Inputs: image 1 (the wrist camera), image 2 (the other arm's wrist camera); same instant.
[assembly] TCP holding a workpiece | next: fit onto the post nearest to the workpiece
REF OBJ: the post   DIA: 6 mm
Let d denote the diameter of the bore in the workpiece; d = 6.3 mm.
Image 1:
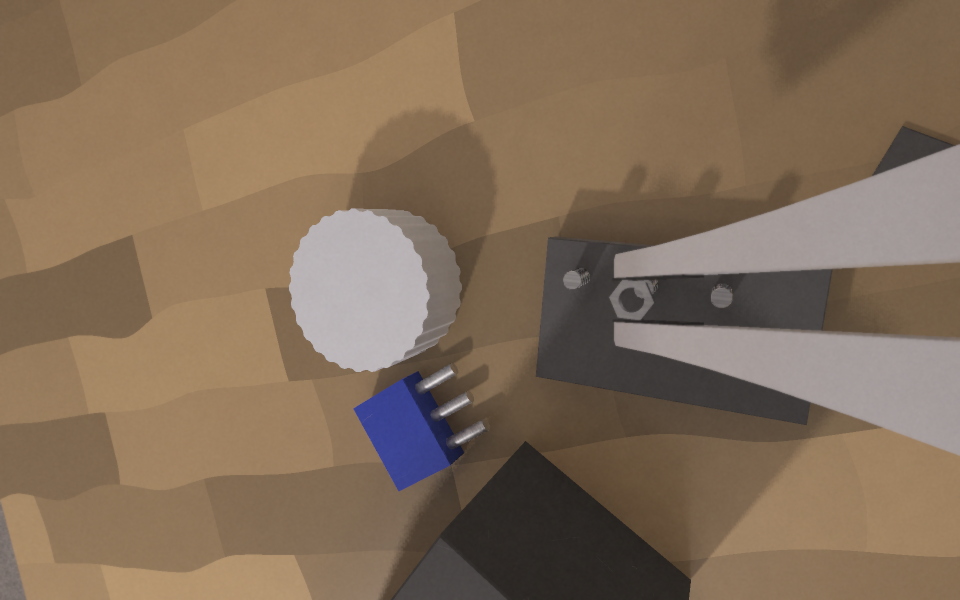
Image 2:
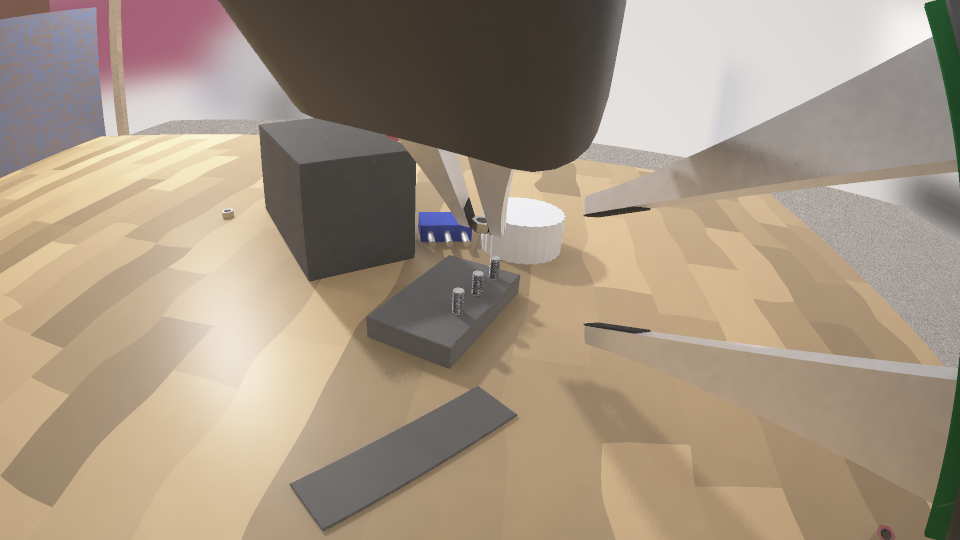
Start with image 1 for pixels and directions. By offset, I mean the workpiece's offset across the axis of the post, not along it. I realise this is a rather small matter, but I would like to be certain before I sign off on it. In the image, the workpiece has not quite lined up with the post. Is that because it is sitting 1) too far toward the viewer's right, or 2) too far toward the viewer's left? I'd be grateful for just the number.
1

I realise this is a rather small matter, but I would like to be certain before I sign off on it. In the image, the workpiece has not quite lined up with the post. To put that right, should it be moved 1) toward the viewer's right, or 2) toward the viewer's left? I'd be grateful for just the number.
2

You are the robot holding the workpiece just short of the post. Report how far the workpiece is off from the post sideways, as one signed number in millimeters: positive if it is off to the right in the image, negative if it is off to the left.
+0.8 mm

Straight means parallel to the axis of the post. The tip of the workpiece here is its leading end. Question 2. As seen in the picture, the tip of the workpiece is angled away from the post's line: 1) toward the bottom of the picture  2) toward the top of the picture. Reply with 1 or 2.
1
